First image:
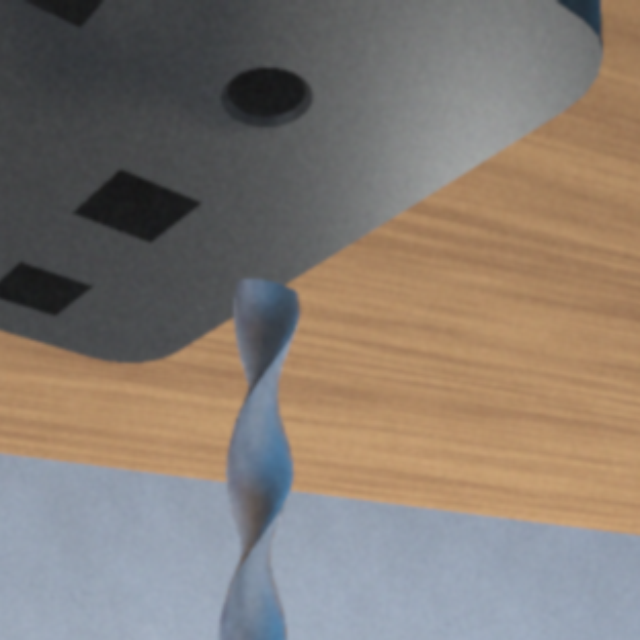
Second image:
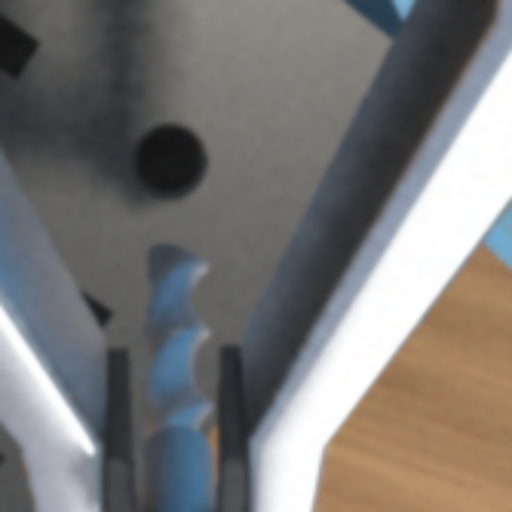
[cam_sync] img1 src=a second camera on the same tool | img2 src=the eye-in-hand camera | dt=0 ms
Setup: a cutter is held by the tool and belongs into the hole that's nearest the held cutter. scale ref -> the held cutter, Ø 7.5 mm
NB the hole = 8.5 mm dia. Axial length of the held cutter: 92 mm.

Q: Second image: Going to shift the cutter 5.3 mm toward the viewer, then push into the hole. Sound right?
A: No. Tilt the cutter's tail end 2° to the right, pivoting on its leading end. Then make that move, and push it straight in.
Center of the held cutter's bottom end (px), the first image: (267, 288)
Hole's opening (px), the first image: (266, 98)
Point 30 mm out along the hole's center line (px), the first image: (267, 360)
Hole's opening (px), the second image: (169, 162)
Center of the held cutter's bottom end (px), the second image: (177, 259)
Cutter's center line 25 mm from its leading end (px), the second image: (177, 346)
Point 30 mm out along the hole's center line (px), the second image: (179, 251)
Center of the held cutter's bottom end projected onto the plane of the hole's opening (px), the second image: (171, 202)
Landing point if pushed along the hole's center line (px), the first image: (267, 128)
